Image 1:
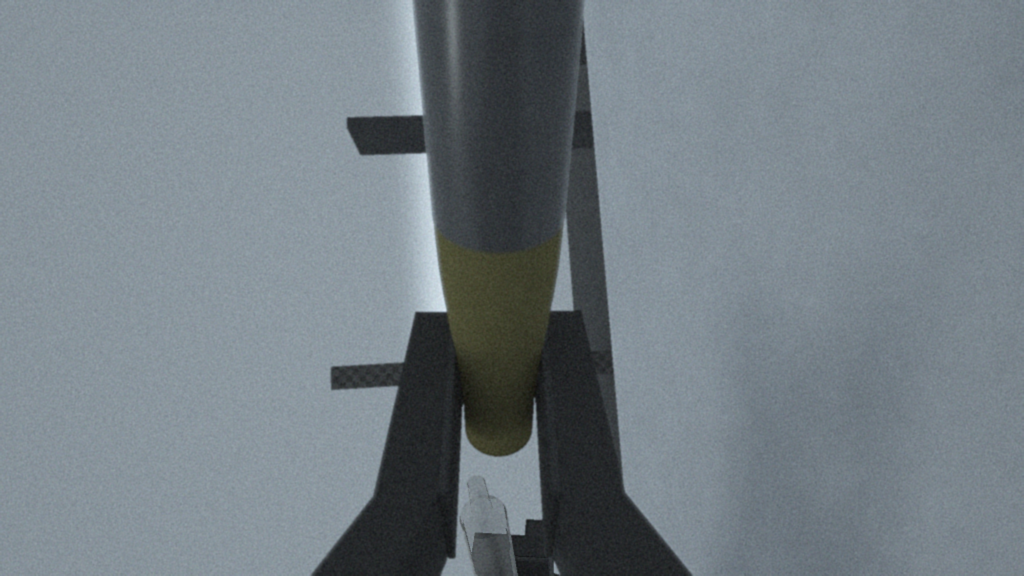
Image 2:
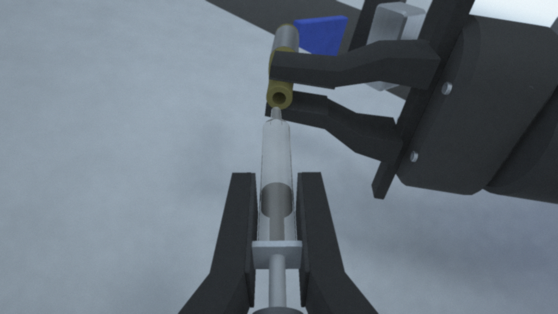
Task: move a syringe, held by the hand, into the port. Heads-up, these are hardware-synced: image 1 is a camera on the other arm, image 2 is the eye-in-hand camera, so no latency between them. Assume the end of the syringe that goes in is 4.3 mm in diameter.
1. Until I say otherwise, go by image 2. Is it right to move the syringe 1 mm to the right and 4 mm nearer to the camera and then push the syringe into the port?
No. That move goes the wrong way. Tilt the syringe's tail end 5 degrees to the left and 6 degrees nearer to the camera, pivoting on its tip. Move the syringe 1 mm to the right and 4 mm further from the camera. Then slide it straight in.
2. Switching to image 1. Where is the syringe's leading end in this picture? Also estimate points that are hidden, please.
[476, 483]
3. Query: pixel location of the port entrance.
[498, 428]
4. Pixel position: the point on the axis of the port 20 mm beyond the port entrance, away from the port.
[498, 489]
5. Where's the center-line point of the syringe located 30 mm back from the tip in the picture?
[493, 563]
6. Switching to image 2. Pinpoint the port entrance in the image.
[279, 98]
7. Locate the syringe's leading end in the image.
[276, 110]
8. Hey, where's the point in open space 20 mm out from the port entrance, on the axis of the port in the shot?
[276, 122]
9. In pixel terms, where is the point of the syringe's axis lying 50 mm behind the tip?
[276, 221]
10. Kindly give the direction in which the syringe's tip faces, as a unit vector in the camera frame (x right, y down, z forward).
[-0.01, -0.68, 0.73]
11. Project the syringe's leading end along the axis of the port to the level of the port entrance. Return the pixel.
[279, 89]
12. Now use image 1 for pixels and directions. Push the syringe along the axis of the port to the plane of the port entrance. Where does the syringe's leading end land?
[473, 425]
